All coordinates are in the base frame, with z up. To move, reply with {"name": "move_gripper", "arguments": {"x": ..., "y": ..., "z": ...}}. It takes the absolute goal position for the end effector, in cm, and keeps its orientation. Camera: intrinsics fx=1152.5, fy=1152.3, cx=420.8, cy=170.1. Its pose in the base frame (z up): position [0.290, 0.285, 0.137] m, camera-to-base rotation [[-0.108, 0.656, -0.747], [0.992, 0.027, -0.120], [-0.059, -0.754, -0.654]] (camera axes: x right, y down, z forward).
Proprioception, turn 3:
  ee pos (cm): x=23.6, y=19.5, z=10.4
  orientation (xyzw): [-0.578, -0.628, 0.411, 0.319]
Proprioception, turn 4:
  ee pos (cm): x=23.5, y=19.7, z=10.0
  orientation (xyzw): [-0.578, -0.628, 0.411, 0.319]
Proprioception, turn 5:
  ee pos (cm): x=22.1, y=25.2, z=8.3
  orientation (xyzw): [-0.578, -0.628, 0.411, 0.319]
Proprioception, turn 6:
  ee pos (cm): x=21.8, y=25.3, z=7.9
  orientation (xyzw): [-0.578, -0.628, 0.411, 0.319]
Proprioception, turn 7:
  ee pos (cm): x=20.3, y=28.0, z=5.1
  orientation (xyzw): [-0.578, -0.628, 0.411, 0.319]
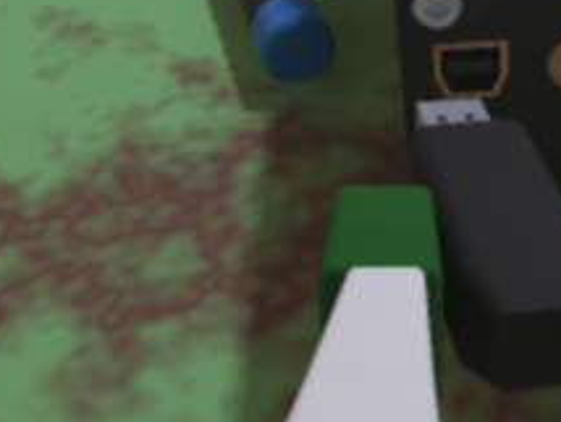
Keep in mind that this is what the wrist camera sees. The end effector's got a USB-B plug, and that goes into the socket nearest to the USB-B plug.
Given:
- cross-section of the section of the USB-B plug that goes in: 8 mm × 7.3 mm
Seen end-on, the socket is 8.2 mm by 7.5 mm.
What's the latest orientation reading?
[-0.578, -0.628, 0.411, 0.319]
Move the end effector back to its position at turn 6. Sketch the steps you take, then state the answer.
Now at x=20.3, y=28.0, z=5.1
Move by x=1.5, y=-2.7, z=2.8
x: 20.3 + 1.5 = 21.8
y: 28.0 - 2.7 = 25.3
z: 5.1 + 2.8 = 7.9
Answer: {"name": "move_gripper", "arguments": {"x": 21.8, "y": 25.3, "z": 7.9}}
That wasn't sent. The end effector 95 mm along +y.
{"name": "move_gripper", "arguments": {"x": 20.3, "y": 37.5, "z": 5.1}}
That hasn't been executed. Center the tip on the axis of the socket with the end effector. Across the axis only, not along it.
{"name": "move_gripper", "arguments": {"x": 20.3, "y": 28.4, "z": 5.1}}
